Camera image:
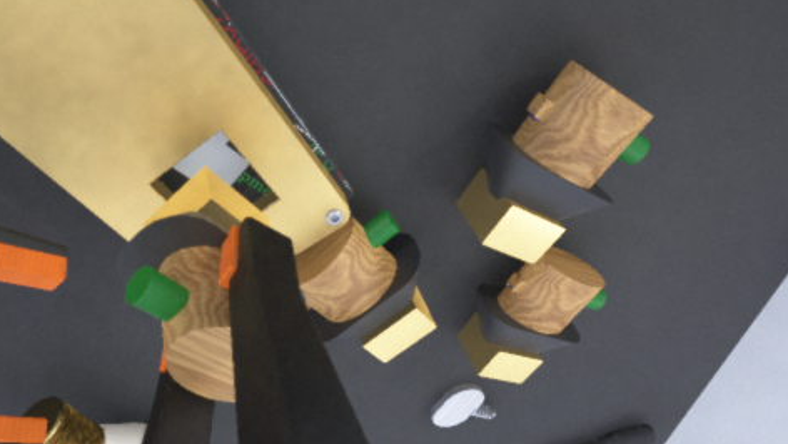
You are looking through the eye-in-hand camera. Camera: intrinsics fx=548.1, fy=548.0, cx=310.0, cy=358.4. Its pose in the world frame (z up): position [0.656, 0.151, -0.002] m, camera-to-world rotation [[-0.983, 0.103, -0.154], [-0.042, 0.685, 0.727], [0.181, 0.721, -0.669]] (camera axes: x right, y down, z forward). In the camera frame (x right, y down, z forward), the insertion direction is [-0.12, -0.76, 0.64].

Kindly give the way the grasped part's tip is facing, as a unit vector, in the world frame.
[0.05, -0.09, -0.99]
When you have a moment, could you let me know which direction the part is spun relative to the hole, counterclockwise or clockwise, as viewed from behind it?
Counterclockwise
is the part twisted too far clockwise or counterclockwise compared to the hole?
counterclockwise
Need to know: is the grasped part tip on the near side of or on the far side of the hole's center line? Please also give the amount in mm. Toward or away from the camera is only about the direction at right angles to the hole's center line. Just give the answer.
far side, 0.7 mm
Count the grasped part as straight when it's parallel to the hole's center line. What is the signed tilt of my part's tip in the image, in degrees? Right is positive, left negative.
-6°
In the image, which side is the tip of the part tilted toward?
Left
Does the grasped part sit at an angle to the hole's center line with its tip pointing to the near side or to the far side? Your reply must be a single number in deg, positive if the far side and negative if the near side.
-2
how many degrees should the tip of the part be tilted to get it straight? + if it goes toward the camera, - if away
-2°
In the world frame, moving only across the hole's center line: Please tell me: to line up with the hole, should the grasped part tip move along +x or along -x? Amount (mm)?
-x, 2.8 mm
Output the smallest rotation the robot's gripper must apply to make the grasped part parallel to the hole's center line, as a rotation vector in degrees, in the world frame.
[3, 6, 0]
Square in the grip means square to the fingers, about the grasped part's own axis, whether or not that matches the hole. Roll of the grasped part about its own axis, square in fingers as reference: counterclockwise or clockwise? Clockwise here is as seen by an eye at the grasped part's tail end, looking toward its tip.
clockwise
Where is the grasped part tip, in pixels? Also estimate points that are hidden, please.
[206, 218]
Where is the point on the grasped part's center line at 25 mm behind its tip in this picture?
[216, 274]
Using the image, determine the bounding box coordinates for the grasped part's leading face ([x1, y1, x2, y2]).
[146, 165, 264, 262]
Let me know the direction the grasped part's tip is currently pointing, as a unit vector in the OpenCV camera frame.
[-0.22, -0.78, 0.59]
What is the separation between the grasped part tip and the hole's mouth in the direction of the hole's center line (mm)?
13.0 mm
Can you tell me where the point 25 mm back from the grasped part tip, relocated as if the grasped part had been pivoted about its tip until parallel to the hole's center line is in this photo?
[206, 271]
